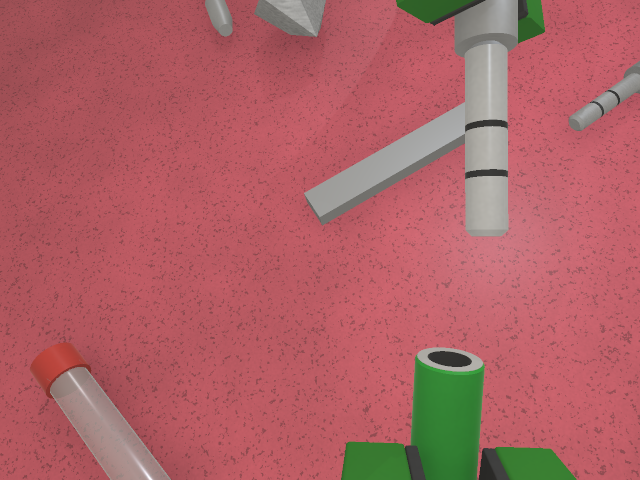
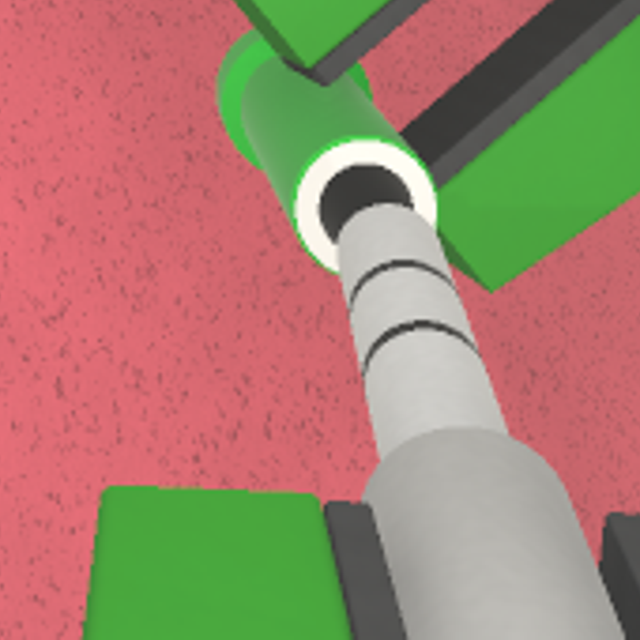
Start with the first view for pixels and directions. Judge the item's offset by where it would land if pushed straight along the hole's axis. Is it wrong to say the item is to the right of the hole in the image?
No

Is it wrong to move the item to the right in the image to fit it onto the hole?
Yes

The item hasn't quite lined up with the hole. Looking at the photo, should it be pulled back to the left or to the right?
It should be pulled back to the left.

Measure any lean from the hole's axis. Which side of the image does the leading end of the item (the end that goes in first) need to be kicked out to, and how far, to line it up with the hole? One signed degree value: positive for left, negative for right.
4°

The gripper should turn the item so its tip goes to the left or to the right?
So the tip goes to the left.

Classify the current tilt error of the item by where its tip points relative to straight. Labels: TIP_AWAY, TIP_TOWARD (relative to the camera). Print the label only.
TIP_TOWARD
